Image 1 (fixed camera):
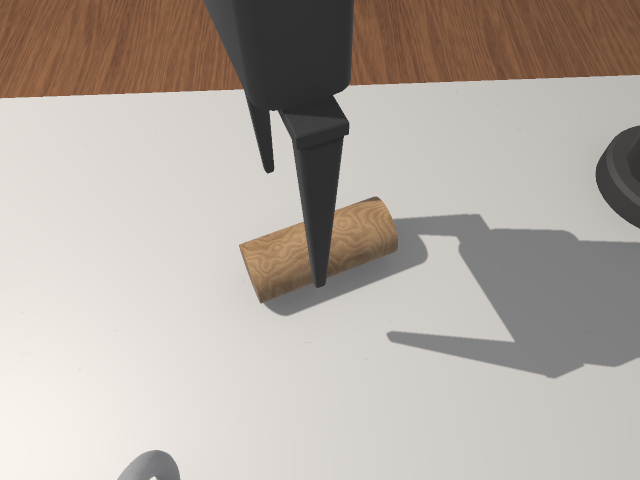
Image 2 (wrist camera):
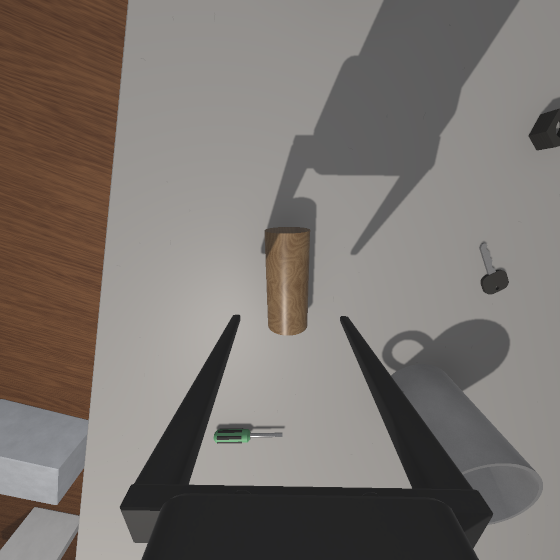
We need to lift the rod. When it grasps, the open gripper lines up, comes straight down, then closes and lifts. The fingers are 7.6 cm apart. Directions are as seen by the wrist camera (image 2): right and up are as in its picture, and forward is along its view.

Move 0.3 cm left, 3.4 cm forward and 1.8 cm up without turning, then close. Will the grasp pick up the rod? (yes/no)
yes

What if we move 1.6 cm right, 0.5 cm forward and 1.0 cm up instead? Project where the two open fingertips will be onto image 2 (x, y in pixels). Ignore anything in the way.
(261, 303) and (358, 304)

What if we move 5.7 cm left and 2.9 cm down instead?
(165, 354) and (265, 356)

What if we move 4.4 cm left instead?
(182, 317) and (282, 318)
